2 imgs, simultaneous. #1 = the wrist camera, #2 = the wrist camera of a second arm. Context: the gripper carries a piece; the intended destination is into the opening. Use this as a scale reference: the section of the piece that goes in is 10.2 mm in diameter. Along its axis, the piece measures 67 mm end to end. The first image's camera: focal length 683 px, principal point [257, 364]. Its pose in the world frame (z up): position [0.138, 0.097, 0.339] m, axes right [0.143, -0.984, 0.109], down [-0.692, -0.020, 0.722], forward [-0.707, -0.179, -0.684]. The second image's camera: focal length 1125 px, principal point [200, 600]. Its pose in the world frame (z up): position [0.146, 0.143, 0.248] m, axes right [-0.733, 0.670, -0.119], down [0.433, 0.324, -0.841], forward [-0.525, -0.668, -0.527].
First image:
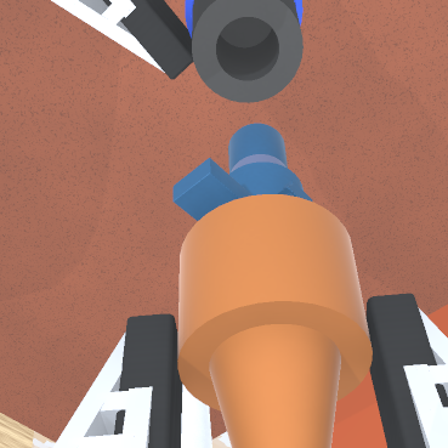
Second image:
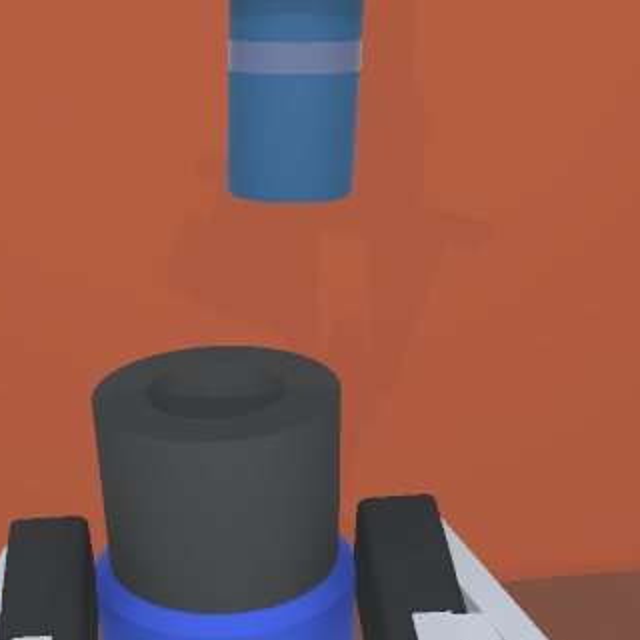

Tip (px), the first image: [256, 146]
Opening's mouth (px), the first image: [247, 49]
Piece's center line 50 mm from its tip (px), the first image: [275, 370]
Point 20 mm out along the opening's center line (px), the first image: [253, 104]
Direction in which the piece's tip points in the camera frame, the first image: [-0.05, -0.80, 0.60]
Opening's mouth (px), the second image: [215, 389]
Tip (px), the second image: [289, 192]
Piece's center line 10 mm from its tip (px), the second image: [294, 57]
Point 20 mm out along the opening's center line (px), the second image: [202, 124]
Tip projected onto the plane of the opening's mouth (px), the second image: [291, 343]
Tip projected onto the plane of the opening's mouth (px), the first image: [253, 111]

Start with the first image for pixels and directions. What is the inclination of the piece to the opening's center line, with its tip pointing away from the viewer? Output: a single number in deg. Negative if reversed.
-5

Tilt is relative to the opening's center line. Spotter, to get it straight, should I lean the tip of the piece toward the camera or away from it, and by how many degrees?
Away from the camera, 5°

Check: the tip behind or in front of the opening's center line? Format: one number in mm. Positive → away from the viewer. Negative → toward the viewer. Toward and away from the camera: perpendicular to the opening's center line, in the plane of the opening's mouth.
12

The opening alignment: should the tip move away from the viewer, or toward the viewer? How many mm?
Toward, 12 mm
